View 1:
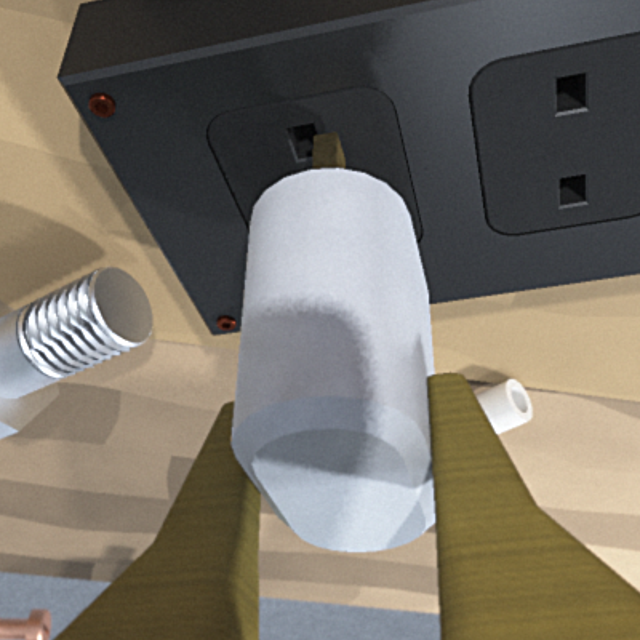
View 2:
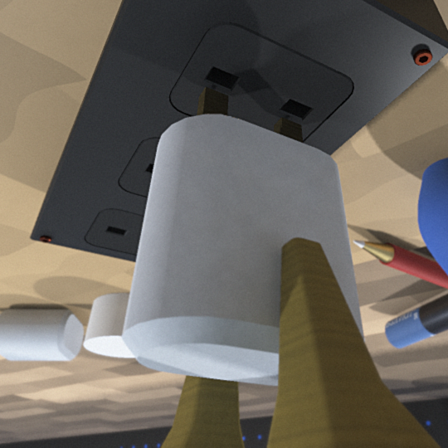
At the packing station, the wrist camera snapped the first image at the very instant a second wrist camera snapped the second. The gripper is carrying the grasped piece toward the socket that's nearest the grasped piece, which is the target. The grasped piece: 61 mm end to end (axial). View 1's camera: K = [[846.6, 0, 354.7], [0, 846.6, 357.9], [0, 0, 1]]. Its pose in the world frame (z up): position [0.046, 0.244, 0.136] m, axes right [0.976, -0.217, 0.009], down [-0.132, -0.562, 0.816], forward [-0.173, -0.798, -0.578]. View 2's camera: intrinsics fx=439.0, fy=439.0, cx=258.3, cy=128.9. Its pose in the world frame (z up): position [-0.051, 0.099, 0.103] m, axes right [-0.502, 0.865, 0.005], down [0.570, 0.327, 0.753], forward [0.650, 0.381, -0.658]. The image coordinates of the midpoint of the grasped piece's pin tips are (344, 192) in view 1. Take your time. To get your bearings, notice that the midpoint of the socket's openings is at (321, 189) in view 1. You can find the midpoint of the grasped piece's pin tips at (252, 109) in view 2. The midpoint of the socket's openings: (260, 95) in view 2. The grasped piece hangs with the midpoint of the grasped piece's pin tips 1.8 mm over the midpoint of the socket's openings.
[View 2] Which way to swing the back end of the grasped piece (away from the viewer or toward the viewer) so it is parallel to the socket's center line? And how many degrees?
0°
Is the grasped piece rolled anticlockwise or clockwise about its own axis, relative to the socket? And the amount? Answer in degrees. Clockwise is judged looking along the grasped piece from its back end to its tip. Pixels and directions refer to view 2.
0°
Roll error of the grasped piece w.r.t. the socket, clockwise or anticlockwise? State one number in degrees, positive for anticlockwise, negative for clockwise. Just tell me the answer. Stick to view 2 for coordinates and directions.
0
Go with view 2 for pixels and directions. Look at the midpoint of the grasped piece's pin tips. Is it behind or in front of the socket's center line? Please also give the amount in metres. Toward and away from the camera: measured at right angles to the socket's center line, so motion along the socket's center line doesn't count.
behind, 0.0036 m
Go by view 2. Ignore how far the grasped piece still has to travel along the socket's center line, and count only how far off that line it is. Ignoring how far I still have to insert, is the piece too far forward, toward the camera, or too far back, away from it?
It's too far back.
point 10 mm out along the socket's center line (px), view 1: (320, 229)
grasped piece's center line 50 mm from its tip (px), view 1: (344, 432)
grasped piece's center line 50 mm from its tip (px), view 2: (250, 304)
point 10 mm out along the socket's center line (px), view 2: (260, 124)
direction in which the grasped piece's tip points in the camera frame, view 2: [-0.01, -0.75, 0.66]
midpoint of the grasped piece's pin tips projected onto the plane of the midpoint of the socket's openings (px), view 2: (252, 105)
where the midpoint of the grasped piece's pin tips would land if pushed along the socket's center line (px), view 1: (344, 185)
